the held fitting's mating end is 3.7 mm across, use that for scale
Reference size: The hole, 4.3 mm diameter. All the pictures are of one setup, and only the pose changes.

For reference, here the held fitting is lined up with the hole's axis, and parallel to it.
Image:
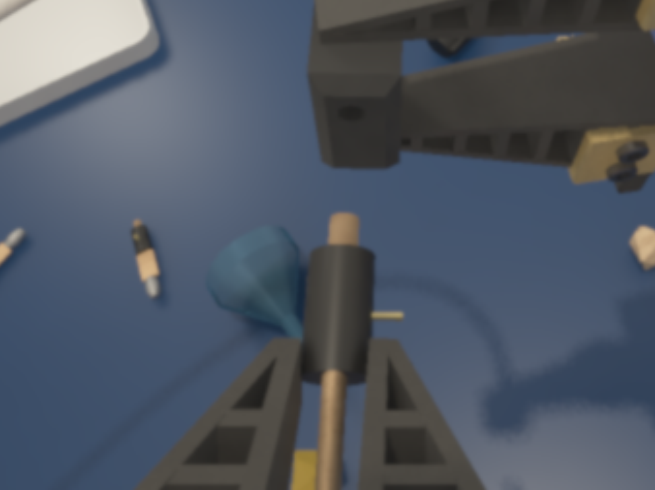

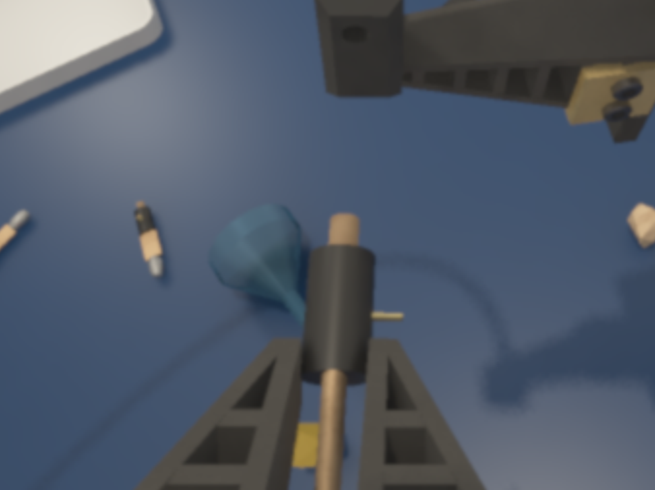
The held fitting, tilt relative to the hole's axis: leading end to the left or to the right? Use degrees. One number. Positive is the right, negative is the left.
0
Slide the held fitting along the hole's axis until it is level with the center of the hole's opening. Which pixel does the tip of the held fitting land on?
[356, 47]

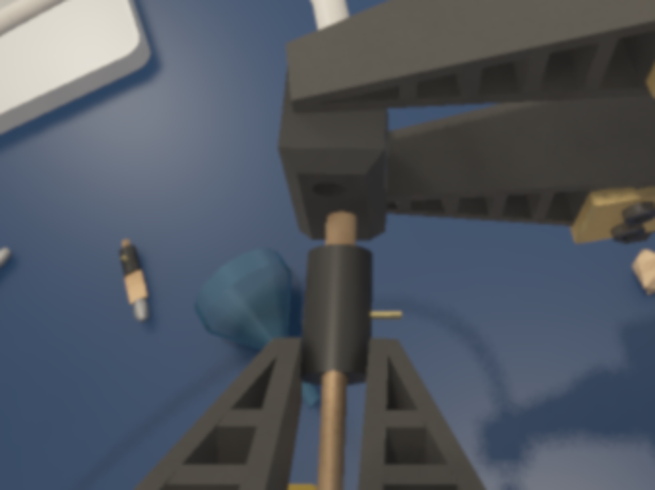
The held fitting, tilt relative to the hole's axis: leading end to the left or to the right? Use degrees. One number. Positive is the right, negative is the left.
-1
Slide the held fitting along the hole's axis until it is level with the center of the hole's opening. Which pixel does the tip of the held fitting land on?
[342, 202]

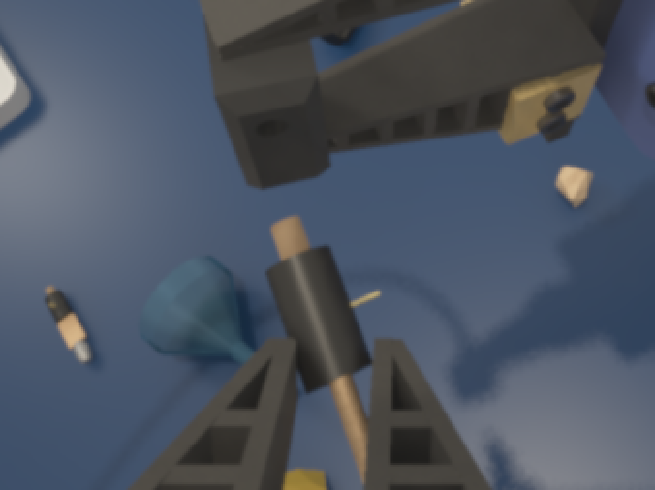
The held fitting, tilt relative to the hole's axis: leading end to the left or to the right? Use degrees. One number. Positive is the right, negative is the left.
-9
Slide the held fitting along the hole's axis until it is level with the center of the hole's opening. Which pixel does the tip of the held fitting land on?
[271, 139]

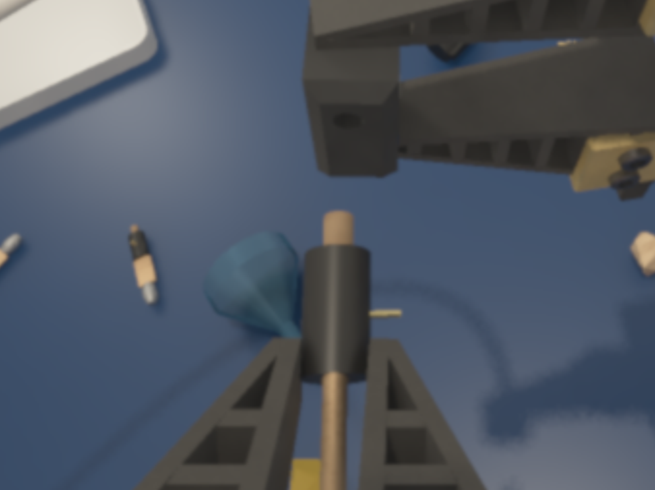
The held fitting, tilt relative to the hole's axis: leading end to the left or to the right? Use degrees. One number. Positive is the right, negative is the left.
-3
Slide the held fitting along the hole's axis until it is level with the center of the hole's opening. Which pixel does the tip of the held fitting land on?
[345, 124]

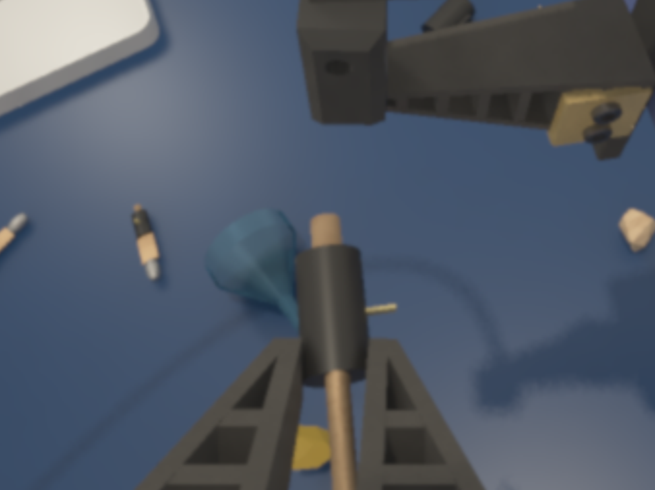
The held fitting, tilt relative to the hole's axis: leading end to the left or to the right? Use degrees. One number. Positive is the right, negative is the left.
-8
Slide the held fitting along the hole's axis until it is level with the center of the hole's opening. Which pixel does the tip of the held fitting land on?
[337, 56]

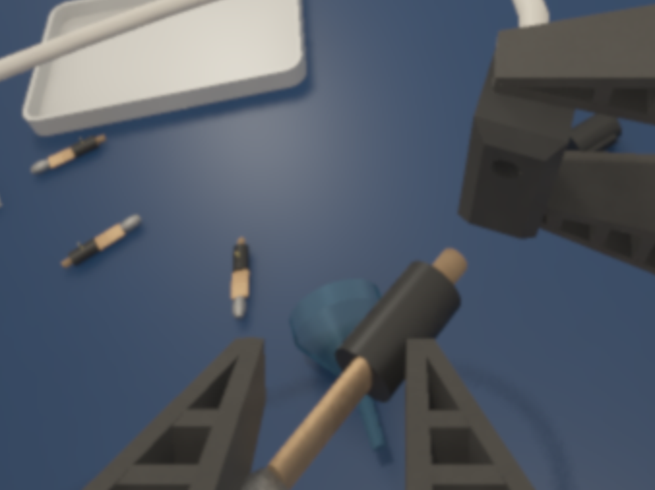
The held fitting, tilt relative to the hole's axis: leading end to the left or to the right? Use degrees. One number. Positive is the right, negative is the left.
+20
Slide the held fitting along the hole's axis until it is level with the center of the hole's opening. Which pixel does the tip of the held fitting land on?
[480, 177]

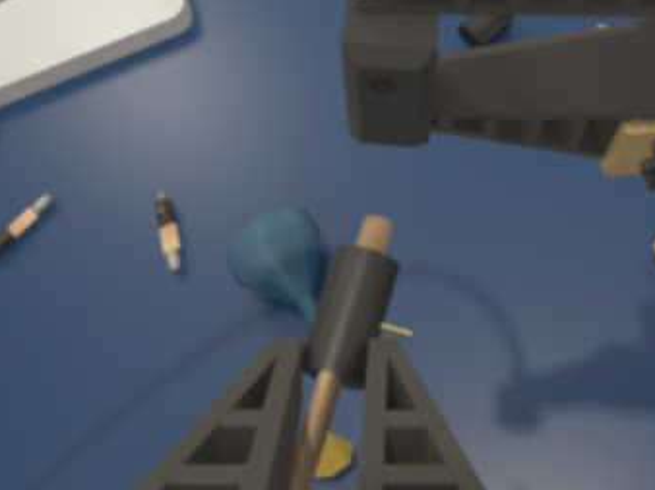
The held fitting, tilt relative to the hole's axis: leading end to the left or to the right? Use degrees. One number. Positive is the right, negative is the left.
+11
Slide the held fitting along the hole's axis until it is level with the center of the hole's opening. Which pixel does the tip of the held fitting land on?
[391, 100]
